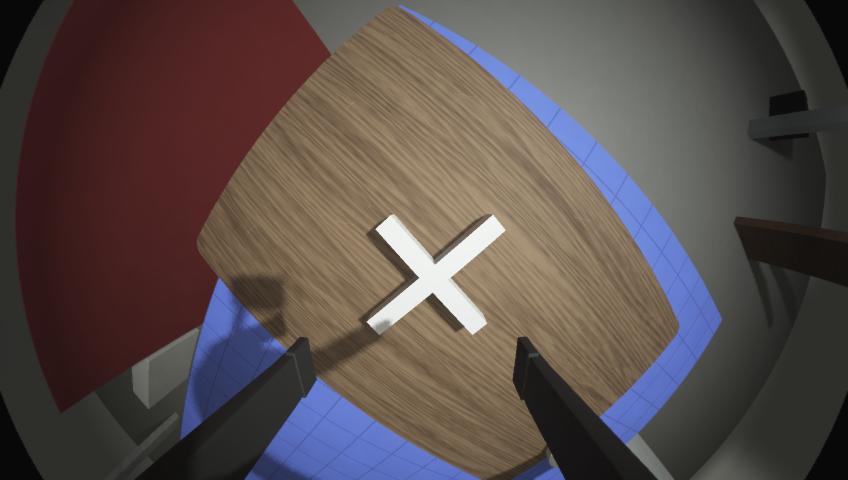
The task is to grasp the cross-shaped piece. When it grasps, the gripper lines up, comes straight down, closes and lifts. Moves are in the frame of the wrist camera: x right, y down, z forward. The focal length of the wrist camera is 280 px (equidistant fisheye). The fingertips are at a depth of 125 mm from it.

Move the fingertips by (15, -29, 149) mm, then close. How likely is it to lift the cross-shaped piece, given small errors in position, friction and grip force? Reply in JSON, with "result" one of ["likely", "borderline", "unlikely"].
{"result": "likely"}

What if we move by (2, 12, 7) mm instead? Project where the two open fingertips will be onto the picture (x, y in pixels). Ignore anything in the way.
(323, 375) and (512, 375)

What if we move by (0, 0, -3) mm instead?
(311, 361) and (516, 362)

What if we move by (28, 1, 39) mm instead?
(378, 339) and (537, 333)

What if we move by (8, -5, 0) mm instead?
(325, 351) and (530, 349)

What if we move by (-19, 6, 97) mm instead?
(335, 319) and (455, 319)

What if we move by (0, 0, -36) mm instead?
(282, 392) and (541, 395)

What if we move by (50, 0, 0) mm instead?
(410, 365) and (598, 348)
